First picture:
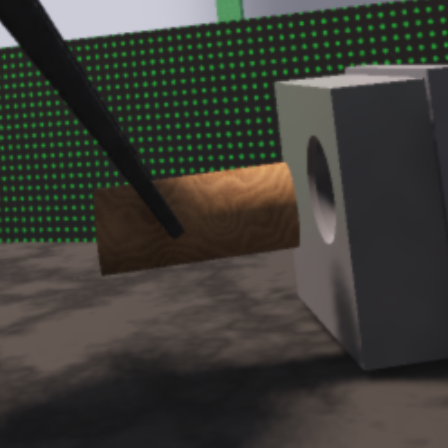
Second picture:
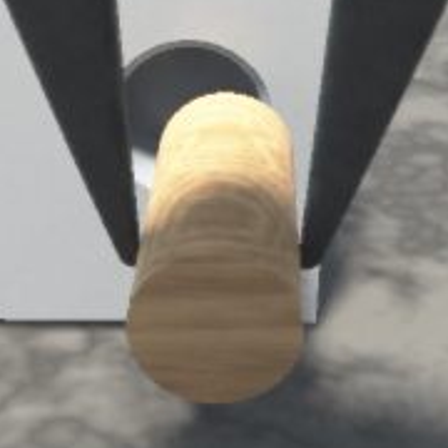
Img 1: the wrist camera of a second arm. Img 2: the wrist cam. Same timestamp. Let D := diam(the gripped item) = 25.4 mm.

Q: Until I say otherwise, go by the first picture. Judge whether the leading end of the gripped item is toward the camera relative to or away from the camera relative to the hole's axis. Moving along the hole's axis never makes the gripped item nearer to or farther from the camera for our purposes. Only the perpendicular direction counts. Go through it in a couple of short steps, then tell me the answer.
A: The first picture: tip at [290, 204], hole at [320, 188]
The second picture: tip at [226, 156], hole at [188, 121]
Let g be the gap along the axis, d the offset away from the first picture's camera, and s the offset downward in the first picture
s ≈ 3.5 mm
In the first picture it looks 9.8 mm out along the axis: 0.97 g + 0.23 d = 9.8
In the second picture it looks 7.3 mm across the axis (right is positive): -0.98 d + 0.2 s = 7.3
Solving: g = 11.7 mm, d = -6.7 mm
=> Toward
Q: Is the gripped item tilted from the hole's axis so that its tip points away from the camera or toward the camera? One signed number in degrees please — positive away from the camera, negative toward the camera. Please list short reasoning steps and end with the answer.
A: If it were straight, the gripped item would be seen about 79° from end-on
It's seen about 81° from end-on
Its tail end leans 81 - 79 = 2° away from the camera, so its tip points toward the camera
=> -2
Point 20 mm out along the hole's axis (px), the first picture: [259, 196]
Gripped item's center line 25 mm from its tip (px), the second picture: [222, 217]
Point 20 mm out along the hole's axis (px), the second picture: [187, 162]
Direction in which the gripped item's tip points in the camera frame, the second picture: [0.07, -0.47, 0.88]
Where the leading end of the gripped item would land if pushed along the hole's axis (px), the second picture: [225, 132]
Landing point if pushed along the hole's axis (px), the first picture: [327, 199]
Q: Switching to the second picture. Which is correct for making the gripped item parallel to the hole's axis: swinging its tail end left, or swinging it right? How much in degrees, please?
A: 2 deg right
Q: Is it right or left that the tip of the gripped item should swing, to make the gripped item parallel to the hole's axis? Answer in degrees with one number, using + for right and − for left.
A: -2
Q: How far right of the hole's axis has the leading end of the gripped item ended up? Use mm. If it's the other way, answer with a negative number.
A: 7.2
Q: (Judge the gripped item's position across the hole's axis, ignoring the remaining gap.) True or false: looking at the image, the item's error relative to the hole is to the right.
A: True
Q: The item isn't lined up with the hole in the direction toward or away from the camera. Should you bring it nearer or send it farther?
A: Nearer
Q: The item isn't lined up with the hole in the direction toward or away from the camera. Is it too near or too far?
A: Too far
